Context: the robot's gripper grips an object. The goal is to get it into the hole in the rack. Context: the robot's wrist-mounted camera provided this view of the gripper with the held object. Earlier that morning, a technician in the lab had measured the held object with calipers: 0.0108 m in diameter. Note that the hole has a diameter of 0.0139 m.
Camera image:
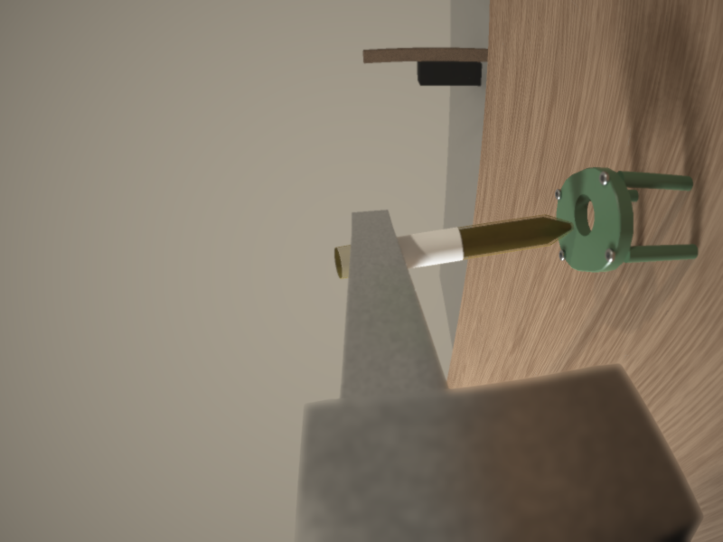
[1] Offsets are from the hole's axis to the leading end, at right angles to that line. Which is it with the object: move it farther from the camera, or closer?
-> Move it closer to the camera, 6 mm.
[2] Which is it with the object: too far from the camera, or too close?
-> Too far from the camera, 6 mm.
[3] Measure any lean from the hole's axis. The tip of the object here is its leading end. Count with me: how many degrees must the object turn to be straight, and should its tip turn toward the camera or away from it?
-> 4 degrees, away from the camera.
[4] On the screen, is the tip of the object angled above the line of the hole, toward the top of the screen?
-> Yes
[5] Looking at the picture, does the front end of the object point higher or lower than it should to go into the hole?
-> higher
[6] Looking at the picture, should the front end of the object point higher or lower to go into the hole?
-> lower
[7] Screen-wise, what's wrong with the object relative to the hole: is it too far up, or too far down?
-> It's too far down on the screen.
